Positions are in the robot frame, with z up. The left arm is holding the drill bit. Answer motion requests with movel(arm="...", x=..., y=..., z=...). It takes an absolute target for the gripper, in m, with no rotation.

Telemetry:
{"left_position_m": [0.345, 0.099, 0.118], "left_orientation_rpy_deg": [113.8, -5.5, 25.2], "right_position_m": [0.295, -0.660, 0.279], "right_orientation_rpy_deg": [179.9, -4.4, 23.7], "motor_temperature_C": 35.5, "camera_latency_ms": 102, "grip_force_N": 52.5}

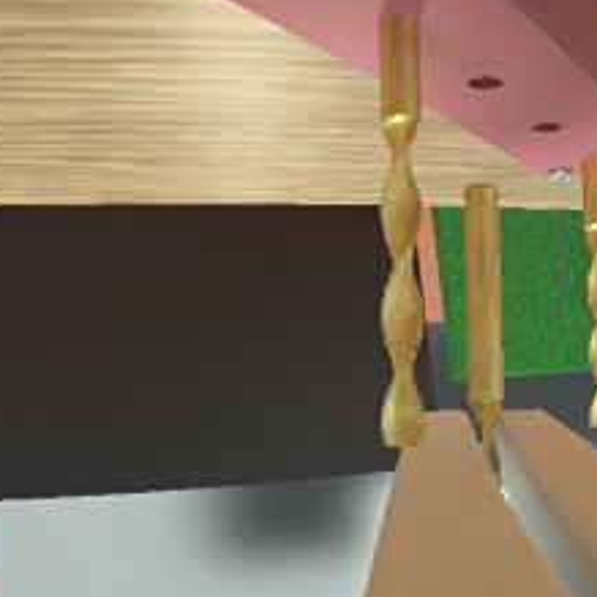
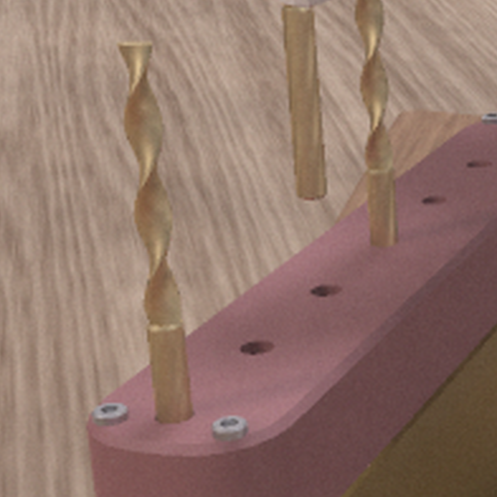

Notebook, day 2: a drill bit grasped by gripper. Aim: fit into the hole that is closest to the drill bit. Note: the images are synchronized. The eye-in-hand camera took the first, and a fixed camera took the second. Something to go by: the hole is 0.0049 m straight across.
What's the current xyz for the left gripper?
[0.345, 0.099, 0.118]
